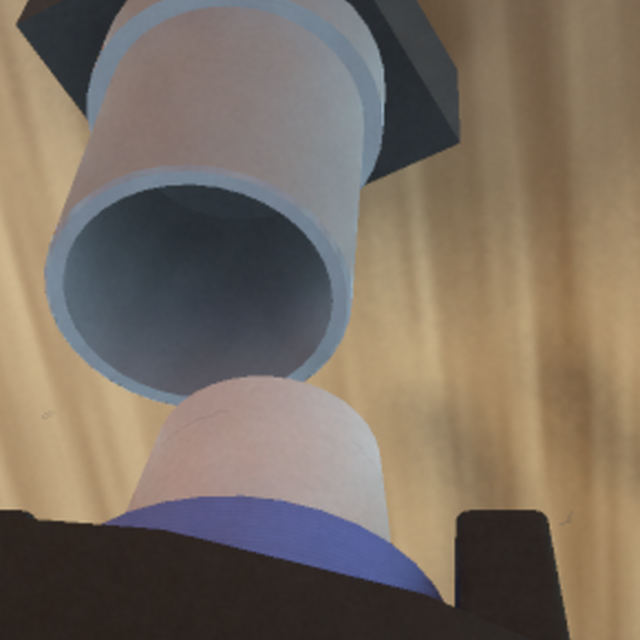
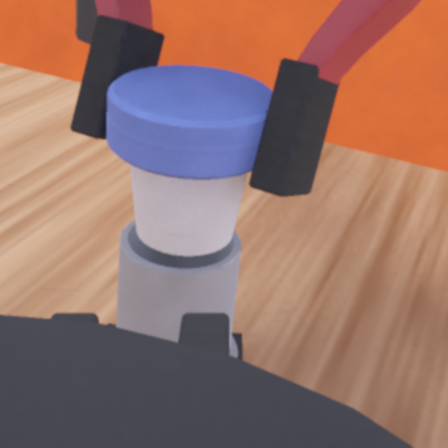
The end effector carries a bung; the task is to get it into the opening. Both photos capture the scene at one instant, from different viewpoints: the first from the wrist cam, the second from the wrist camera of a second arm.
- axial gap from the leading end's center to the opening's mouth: 9.4 mm
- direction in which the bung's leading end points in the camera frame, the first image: [0.01, -0.54, 0.84]
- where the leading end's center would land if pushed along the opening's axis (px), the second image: (181, 270)
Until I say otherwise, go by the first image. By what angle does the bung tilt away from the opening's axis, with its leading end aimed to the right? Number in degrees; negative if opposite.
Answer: 0
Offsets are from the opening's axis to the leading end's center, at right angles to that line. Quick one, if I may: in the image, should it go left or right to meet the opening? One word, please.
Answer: left
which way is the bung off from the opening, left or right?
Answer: right
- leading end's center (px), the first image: (268, 461)
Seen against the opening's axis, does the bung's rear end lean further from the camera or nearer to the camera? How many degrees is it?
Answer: 0°
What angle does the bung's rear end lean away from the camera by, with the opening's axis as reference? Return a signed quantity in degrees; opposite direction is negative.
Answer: 0
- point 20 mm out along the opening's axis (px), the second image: (187, 156)
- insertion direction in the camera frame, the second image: [-0.10, 0.92, 0.38]
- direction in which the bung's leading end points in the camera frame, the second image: [-0.09, 0.92, 0.38]
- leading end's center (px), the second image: (184, 229)
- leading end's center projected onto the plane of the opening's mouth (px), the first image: (277, 387)
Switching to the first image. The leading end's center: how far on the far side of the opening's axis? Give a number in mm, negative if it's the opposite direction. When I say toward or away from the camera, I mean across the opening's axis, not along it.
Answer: 9.1
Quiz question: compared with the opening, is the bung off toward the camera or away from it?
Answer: Away from it
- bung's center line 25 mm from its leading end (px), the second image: (193, 113)
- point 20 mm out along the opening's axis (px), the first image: (163, 459)
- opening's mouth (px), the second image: (181, 238)
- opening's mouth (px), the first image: (198, 296)
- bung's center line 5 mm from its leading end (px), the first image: (262, 504)
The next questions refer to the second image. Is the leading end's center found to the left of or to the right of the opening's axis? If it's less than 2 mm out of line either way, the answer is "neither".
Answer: neither
